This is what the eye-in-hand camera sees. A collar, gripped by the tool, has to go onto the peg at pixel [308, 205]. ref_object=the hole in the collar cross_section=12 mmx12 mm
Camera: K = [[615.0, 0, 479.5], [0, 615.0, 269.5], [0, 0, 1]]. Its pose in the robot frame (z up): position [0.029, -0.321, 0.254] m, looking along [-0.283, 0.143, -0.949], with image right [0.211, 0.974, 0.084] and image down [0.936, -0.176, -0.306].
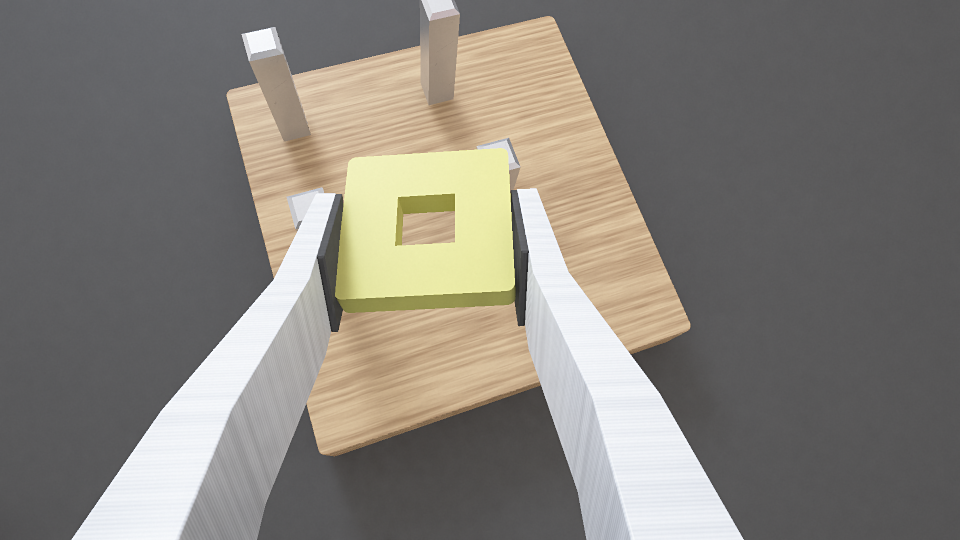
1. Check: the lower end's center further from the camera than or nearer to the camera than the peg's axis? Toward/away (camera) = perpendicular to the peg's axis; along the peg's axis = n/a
Nearer
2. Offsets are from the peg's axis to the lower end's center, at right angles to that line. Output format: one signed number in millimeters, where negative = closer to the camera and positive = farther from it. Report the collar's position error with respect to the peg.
-38.9
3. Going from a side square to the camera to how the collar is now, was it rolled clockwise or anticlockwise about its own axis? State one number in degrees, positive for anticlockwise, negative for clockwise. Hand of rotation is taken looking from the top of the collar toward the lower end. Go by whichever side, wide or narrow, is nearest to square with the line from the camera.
-13.8
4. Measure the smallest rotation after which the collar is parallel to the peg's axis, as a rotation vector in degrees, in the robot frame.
[-6, 13, 0]
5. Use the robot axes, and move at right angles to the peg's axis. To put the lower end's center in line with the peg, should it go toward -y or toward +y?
-y
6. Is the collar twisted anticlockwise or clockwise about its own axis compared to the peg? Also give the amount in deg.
Clockwise, 18.0°
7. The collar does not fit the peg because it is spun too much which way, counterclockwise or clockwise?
clockwise
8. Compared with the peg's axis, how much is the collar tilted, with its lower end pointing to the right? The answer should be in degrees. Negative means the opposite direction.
5.1
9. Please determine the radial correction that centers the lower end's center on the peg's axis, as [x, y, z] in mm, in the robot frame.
[-36.4, -30.4, 0.0]
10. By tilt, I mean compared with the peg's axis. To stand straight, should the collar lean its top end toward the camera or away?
toward
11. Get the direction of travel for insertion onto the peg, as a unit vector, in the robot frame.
[0.00, 0.00, -1.00]
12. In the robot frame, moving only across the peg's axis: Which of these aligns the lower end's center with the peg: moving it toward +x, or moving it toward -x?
-x
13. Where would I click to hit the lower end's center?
[430, 235]
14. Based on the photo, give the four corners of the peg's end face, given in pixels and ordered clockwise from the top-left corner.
[291, 197], [318, 190], [324, 214], [298, 221]
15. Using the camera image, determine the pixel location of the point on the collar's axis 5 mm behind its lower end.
[426, 222]
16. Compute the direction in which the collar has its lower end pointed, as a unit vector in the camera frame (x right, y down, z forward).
[0.08, 0.49, 0.87]
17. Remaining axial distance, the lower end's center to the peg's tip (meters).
0.0538 m
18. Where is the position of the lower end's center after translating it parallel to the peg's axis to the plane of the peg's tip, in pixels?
[428, 301]
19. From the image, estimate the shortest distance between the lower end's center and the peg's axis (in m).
0.0474 m
